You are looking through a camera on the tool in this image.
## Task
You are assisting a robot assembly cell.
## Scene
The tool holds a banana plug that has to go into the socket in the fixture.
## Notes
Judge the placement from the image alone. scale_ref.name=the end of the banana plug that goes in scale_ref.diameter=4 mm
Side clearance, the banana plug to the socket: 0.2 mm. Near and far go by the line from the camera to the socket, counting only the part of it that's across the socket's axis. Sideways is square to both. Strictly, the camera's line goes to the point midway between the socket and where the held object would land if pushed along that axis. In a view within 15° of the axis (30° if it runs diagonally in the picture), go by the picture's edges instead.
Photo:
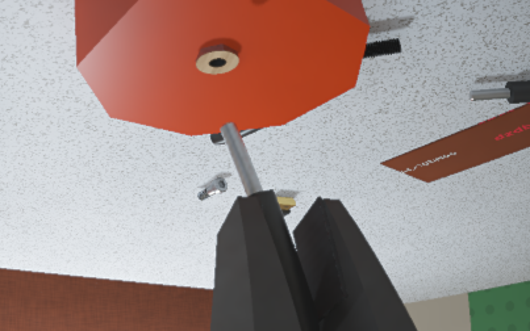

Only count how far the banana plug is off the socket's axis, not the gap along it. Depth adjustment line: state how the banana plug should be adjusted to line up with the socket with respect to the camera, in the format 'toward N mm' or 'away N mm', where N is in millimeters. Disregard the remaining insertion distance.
toward 2 mm
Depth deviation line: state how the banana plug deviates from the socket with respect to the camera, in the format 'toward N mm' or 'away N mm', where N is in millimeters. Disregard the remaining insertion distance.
away 2 mm
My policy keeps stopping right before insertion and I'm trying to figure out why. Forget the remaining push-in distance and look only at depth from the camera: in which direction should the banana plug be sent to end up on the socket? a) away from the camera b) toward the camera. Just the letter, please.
b
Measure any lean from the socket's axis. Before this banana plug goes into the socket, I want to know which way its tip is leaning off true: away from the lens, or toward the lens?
Toward the lens
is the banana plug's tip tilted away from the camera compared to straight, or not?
no
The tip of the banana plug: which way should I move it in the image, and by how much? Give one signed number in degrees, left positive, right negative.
-15°
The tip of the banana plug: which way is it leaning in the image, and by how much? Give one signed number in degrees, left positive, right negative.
15°
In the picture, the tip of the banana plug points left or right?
left
